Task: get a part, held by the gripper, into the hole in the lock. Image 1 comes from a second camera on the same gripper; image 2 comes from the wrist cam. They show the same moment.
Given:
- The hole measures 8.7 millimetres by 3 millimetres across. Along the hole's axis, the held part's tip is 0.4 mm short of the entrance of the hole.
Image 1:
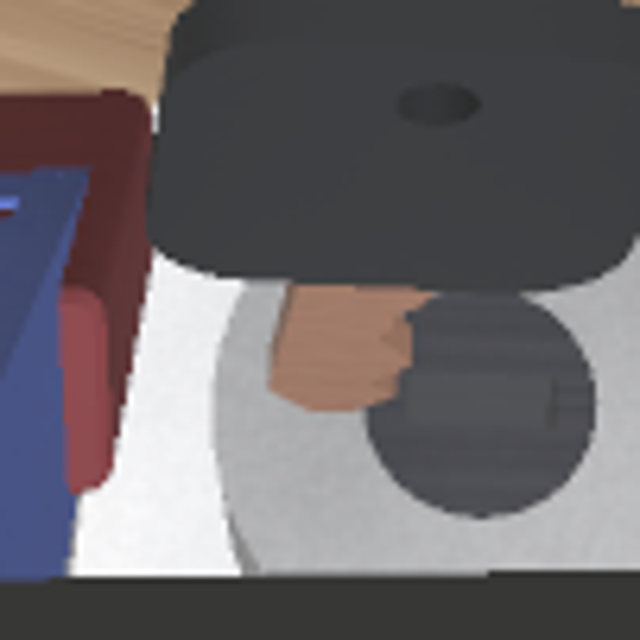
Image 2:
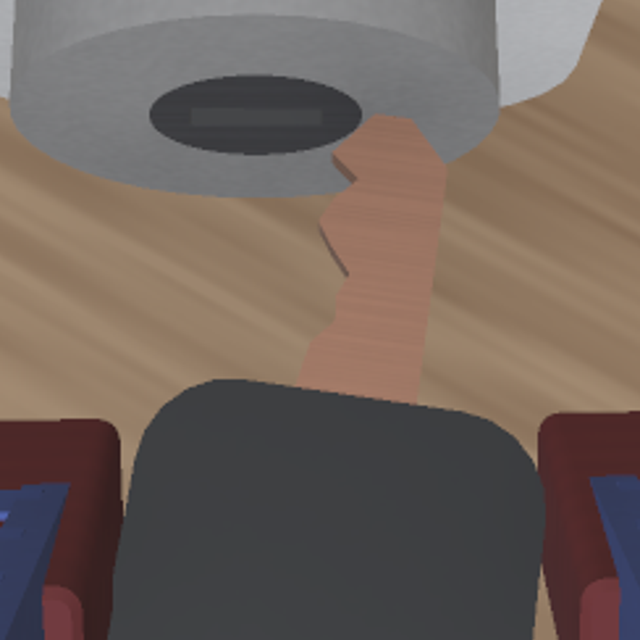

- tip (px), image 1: (328, 393)
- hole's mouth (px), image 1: (479, 399)
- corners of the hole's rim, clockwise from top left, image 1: (407, 372), (552, 376), (553, 427), (405, 422)
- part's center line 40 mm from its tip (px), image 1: (442, 56)
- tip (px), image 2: (392, 122)
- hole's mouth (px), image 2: (255, 116)
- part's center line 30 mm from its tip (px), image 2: (324, 592)
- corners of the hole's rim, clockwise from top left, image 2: (188, 107), (323, 108), (321, 125), (189, 125)
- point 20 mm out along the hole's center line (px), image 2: (254, 422)
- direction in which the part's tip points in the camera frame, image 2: [0.15, -0.92, 0.37]
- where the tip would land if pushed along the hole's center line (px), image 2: (392, 116)
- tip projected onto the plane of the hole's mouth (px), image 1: (328, 396)
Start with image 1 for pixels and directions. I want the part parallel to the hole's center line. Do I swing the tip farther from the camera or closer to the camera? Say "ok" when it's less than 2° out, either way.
ok
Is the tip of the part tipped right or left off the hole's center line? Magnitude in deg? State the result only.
left, 9°
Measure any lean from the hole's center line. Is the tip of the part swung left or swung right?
It's swung left.
